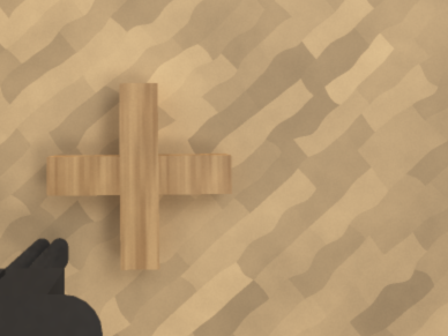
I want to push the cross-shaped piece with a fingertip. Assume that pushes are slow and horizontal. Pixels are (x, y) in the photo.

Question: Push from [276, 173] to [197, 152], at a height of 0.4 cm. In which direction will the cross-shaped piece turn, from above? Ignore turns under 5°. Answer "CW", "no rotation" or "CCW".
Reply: CCW
